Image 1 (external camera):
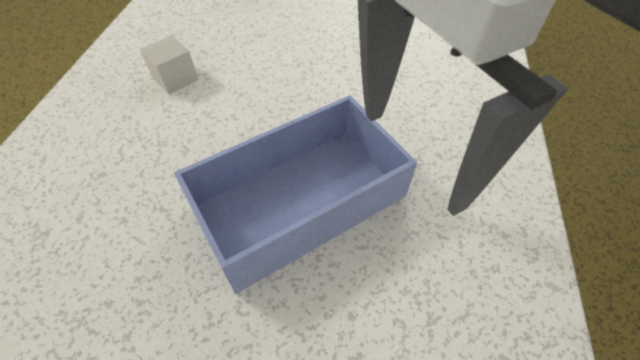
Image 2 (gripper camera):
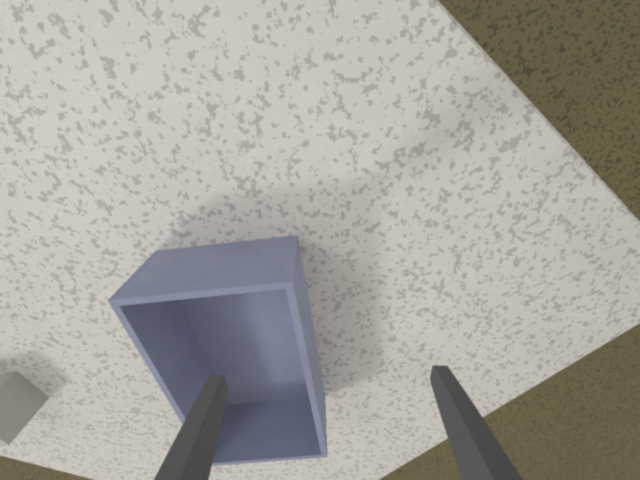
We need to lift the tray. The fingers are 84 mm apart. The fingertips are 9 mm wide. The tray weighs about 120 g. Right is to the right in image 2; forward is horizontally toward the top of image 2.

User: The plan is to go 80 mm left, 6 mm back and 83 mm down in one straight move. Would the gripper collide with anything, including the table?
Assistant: Yes
